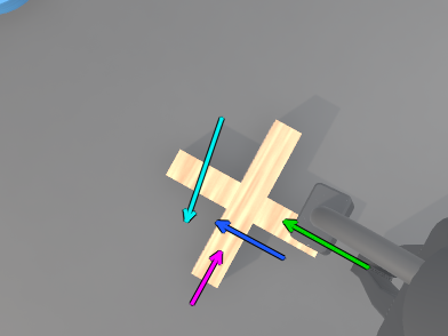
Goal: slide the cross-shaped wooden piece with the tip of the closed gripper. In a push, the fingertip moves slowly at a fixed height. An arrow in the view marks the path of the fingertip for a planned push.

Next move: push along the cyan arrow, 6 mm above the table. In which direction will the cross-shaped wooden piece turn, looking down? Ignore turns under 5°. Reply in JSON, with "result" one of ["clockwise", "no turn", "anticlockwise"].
{"result": "anticlockwise"}
